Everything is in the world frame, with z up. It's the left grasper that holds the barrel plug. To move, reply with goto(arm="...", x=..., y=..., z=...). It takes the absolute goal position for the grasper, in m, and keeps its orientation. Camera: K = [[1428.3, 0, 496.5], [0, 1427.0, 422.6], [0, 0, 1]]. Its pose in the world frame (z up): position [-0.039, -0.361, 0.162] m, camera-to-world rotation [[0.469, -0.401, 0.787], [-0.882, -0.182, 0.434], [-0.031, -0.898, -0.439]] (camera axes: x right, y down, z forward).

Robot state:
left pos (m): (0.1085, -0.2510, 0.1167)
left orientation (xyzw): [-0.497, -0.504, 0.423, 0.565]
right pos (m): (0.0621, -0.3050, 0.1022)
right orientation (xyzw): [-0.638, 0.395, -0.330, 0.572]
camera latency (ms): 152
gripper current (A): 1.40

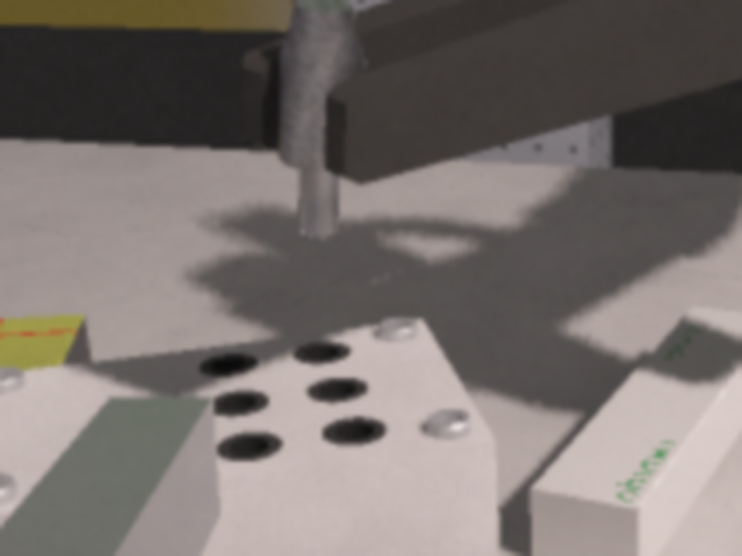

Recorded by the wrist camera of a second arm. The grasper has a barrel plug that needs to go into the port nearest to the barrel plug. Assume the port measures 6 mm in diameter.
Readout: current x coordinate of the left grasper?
0.1085 m
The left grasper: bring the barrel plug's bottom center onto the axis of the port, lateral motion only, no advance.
goto(arm="left", x=0.1126, y=-0.2515, z=0.1167)
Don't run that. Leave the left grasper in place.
goto(arm="left", x=0.1085, y=-0.2510, z=0.1167)
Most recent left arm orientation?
[-0.497, -0.504, 0.423, 0.565]
